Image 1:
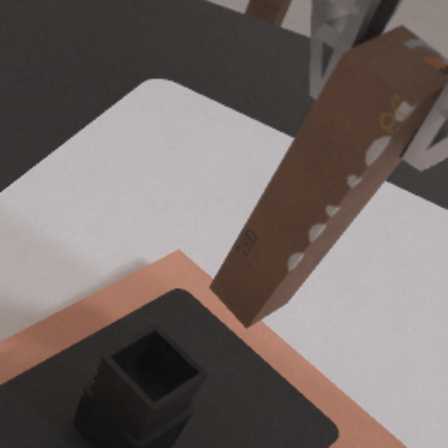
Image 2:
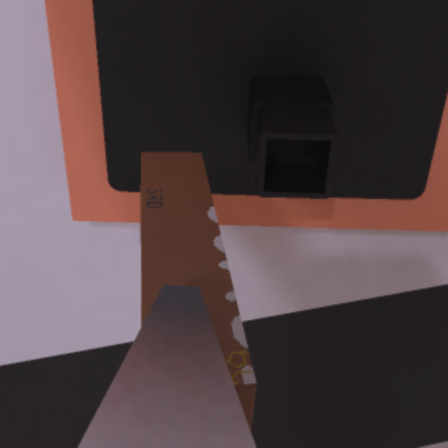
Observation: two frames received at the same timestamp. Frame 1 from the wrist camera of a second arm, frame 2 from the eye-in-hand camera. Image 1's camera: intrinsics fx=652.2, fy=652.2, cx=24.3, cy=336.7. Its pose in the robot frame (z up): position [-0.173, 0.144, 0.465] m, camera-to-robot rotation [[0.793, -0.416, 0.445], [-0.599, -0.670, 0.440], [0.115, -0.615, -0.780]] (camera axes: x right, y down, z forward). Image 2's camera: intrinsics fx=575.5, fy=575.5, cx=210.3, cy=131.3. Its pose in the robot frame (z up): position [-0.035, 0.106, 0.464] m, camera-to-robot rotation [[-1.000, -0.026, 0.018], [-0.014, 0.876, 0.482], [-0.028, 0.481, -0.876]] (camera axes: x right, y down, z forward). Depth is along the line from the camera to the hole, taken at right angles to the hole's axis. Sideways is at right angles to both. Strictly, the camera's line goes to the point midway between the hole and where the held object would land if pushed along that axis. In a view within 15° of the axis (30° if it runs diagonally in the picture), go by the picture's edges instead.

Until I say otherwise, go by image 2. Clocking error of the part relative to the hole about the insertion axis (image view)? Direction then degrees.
CW 2.6 deg
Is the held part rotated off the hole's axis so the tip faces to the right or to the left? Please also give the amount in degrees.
8.4 degrees left
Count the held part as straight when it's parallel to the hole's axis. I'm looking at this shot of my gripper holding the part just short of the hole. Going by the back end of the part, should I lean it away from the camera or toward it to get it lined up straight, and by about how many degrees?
Away from the camera, 5.7°
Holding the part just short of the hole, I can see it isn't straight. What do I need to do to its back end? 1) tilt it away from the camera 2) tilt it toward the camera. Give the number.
1
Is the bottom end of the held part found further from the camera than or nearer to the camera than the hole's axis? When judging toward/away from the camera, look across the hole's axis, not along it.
Nearer
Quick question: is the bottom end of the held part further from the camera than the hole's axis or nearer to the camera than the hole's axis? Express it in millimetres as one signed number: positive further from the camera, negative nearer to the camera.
-1.7
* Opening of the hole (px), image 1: (154, 364)
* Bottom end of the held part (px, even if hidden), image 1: (247, 296)
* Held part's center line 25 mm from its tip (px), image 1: (279, 249)
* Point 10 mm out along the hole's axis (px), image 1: (164, 344)
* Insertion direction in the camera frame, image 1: [-0.12, 0.61, 0.78]
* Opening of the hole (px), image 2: (296, 166)
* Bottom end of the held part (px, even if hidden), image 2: (170, 178)
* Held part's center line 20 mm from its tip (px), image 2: (174, 213)
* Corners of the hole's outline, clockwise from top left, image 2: (267, 138), (331, 140), (324, 193), (263, 191)
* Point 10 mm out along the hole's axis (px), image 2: (299, 185)
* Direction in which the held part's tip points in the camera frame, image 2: [-0.11, -0.39, 0.92]
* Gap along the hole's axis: 8.4 mm
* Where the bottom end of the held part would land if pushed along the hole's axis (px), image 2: (172, 163)
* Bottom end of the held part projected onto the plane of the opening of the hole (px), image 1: (237, 313)
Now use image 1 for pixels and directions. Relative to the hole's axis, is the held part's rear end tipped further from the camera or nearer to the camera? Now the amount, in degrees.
9.8 degrees nearer
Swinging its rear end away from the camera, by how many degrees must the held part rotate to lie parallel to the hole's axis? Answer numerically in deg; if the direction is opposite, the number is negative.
9.8
